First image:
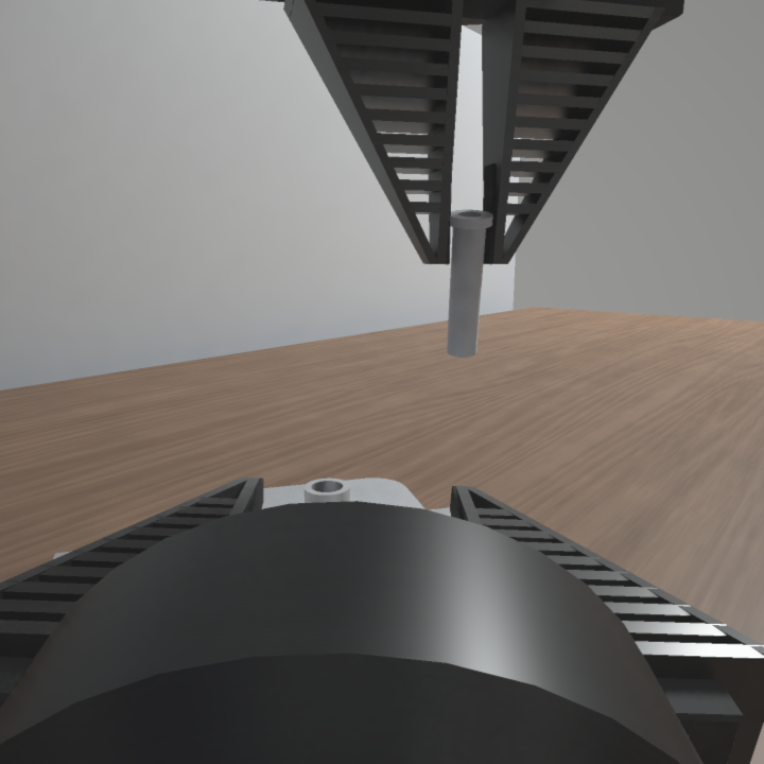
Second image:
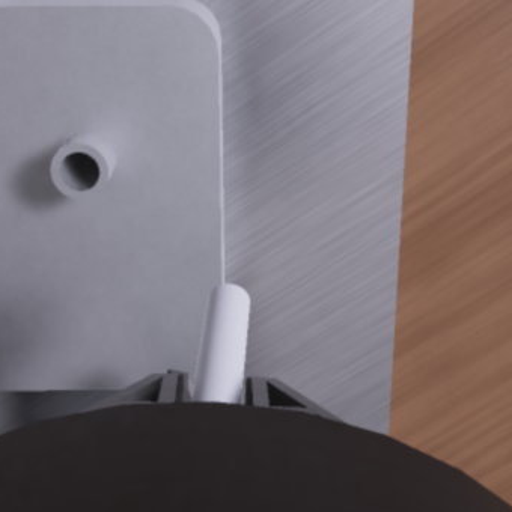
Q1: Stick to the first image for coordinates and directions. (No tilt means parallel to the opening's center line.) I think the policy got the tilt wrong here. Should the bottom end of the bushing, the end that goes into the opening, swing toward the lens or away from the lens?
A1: toward

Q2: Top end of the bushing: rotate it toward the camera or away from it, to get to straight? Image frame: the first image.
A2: Away

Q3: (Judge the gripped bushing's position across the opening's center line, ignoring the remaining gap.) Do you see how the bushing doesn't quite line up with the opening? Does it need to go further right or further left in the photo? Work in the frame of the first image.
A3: It needs to go further left.

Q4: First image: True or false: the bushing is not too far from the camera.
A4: True

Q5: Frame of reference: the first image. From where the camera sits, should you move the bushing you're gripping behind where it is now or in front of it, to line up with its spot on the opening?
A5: Behind

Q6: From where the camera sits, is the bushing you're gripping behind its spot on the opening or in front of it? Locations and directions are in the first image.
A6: In front
